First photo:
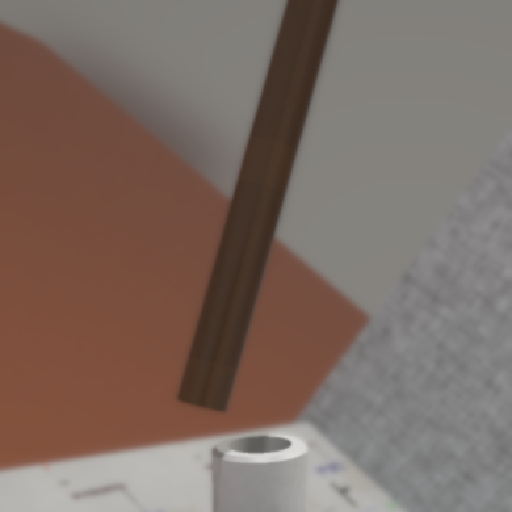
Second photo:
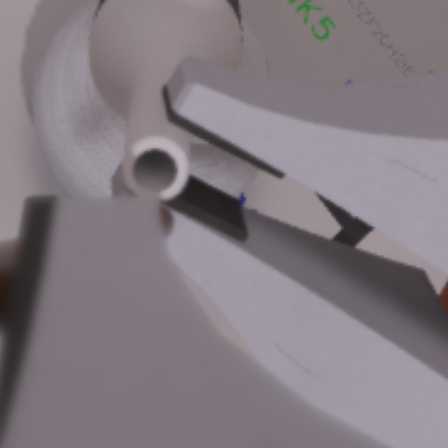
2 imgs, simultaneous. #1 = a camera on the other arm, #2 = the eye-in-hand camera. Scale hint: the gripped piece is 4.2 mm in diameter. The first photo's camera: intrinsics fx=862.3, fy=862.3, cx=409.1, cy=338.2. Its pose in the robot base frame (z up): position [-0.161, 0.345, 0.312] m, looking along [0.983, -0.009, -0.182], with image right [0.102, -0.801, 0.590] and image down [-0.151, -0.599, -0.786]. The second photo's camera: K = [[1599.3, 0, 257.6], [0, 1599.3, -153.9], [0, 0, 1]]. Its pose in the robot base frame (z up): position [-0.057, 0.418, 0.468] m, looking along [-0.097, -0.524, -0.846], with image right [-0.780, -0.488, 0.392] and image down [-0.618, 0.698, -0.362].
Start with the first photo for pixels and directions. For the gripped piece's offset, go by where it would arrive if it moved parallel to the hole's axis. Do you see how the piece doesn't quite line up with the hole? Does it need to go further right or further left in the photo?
It needs to go further right.

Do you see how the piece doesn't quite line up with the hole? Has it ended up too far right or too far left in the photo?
It's ended up too far left.

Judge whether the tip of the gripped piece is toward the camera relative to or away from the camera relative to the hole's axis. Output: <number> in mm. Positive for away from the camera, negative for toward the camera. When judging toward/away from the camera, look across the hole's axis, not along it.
-2.1

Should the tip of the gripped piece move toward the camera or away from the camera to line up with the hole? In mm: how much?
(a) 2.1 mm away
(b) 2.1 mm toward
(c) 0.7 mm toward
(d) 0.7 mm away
a

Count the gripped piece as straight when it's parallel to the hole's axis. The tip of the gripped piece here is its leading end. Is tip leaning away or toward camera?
toward

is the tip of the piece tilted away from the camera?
no
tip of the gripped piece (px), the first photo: [201, 405]
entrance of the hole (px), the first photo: [259, 444]
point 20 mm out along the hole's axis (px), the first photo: [257, 210]
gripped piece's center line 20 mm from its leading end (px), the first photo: [265, 172]
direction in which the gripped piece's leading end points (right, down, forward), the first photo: [-0.25, 0.97, -0.06]
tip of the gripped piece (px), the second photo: [156, 223]
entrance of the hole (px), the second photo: [155, 170]
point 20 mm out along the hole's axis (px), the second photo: [149, 227]
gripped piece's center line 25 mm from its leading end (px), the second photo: [140, 230]
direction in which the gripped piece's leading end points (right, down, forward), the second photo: [0.01, 0.20, 0.98]
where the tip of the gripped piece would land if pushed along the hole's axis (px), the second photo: [157, 211]
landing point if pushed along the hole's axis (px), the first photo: [202, 453]
